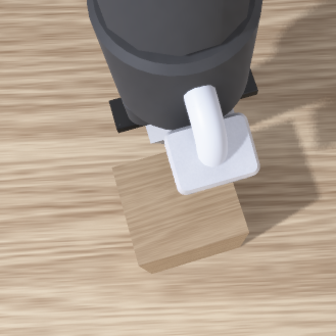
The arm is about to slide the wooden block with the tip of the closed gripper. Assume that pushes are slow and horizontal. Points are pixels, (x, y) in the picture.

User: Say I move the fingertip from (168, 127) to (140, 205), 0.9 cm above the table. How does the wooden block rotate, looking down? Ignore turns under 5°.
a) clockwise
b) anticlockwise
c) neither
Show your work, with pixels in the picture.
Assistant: In the picture, it goes mostly down.
The center of mass is at (182, 211). Projected to the push's height, it's at (183, 218).
The push's line passes left of the center of mass.
Pushing down, left of the center of mass, turns it counterclockwise.
Answer: b
